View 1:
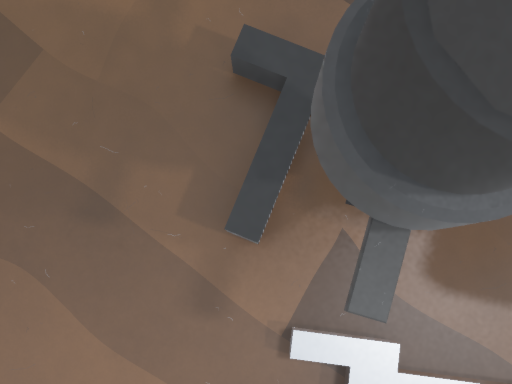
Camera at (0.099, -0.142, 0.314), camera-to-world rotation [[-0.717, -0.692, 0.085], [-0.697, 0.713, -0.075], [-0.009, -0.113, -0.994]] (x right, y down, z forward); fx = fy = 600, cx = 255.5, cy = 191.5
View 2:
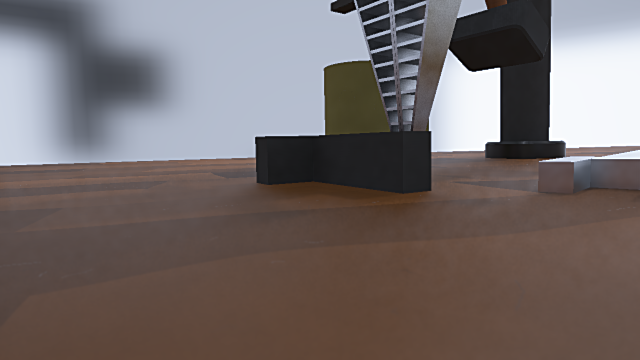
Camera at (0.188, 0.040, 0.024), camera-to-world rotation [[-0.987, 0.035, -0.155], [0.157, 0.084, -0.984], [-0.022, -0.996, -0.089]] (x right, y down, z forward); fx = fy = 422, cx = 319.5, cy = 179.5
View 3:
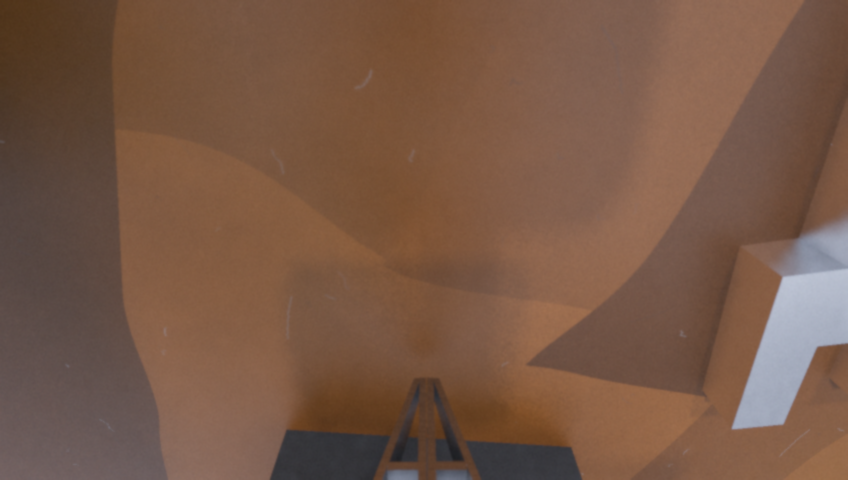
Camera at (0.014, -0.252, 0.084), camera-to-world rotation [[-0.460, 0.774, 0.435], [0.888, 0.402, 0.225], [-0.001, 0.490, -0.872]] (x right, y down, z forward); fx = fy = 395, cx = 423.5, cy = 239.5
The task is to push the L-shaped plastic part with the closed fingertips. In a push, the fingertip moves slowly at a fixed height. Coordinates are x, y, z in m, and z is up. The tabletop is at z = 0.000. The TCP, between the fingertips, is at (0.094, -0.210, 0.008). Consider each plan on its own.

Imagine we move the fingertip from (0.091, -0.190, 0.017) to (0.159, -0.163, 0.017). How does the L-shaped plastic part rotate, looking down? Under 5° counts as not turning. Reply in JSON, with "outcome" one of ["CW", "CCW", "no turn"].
{"outcome": "CW"}

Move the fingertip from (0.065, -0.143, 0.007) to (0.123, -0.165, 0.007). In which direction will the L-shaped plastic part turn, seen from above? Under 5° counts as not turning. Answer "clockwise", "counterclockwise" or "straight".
clockwise
